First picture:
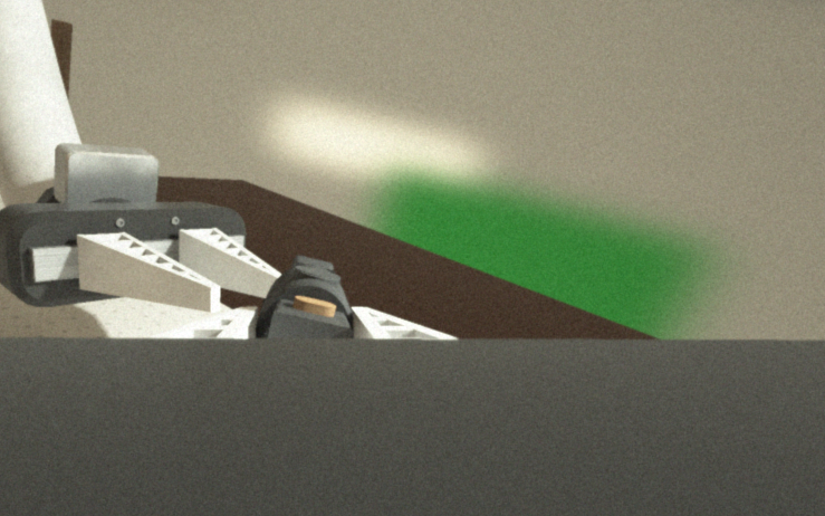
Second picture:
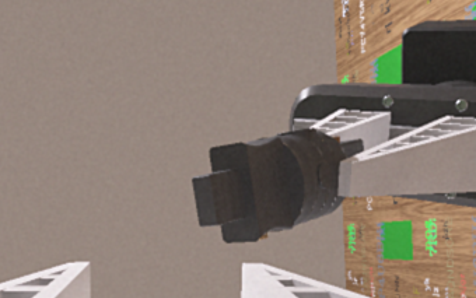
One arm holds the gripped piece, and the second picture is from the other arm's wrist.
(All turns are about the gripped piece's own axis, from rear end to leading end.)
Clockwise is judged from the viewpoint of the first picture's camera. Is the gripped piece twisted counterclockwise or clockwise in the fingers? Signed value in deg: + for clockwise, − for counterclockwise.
13
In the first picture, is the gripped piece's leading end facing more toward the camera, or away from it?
Away
